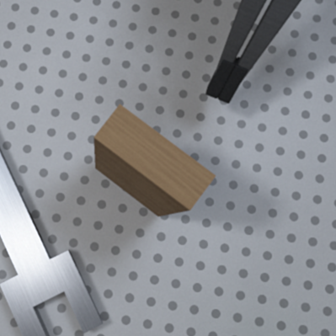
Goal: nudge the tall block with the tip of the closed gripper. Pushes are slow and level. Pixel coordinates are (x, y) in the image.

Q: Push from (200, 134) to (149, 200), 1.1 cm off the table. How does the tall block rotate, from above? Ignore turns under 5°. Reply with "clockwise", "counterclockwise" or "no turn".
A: clockwise
